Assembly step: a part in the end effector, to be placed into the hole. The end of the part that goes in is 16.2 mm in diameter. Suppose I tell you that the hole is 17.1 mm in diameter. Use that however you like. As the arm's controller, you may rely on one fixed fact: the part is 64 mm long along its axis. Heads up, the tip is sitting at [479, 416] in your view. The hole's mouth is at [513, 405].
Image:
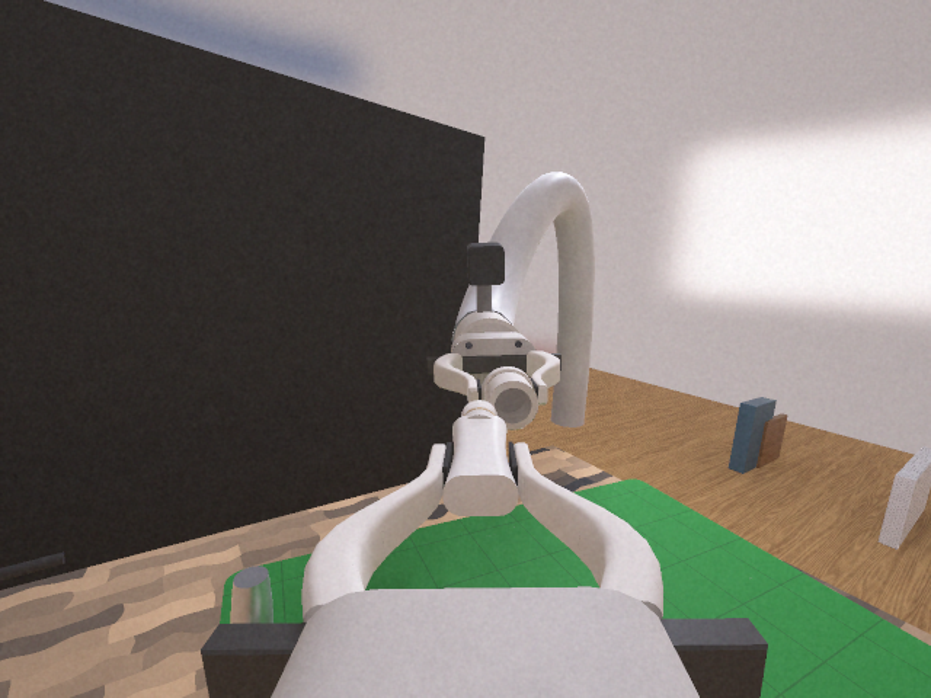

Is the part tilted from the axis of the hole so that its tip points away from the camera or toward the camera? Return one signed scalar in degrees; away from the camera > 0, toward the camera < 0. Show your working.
If it were straight, the part would be seen about 20° from end-on
It's seen about 21° from end-on
Its tail end leans 21 - 20 = 1° away from the camera, so its tip points toward the camera
Answer: -1
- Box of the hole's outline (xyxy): [494, 388, 531, 423]
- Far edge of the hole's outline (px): [517, 422]
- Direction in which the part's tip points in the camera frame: [0.00, -0.20, 0.98]
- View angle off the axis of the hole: 20°
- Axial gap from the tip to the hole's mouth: 5.9 mm
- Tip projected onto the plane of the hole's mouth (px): [478, 412]
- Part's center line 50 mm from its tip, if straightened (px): [487, 469]
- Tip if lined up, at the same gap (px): [514, 410]
